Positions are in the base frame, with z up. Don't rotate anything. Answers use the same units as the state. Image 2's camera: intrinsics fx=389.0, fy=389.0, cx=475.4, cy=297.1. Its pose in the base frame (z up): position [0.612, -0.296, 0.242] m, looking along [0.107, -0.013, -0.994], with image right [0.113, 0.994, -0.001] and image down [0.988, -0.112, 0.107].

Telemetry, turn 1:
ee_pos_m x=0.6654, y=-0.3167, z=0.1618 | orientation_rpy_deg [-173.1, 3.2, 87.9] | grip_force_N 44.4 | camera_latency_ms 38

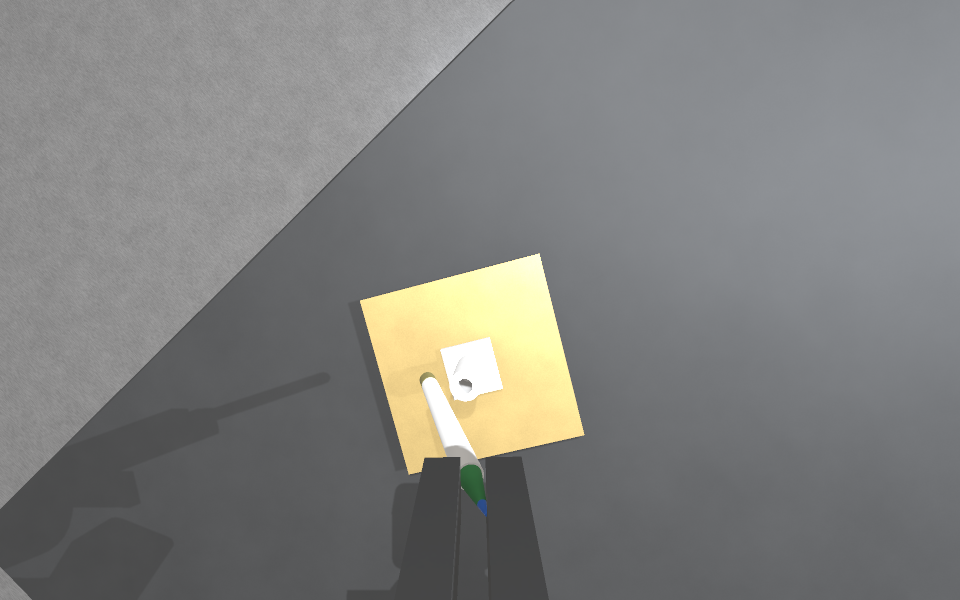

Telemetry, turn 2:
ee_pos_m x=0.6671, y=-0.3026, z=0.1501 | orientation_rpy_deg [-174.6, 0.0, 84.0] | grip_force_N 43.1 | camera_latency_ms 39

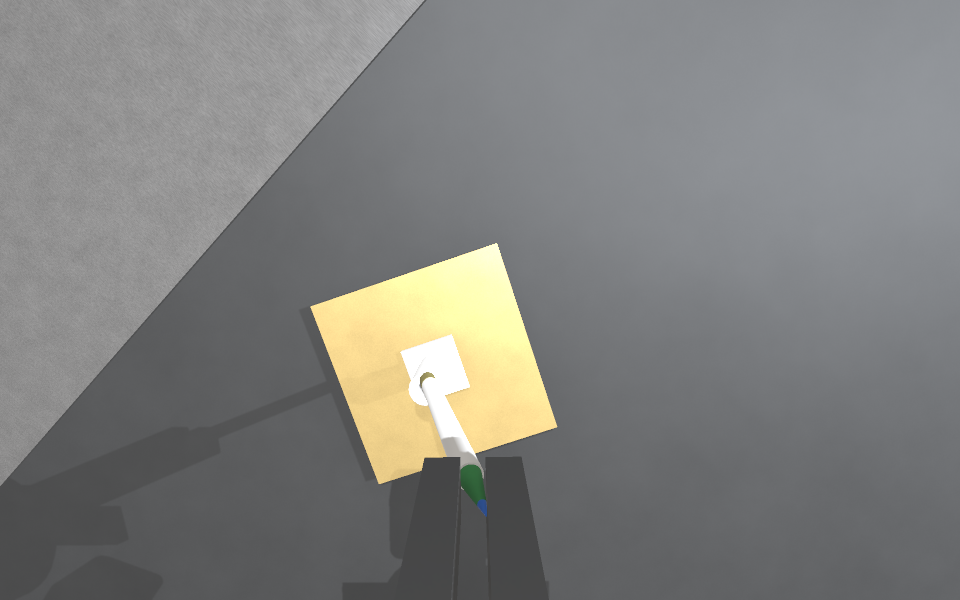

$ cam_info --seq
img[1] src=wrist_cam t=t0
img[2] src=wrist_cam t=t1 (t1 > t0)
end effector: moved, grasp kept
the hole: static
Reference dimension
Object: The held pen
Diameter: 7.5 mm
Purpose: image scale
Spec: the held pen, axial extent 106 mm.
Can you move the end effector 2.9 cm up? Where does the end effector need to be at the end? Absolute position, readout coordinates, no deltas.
x=0.6671, y=-0.3026, z=0.1791
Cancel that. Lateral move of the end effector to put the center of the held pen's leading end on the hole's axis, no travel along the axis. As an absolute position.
x=0.6747, y=-0.3054, z=0.1501
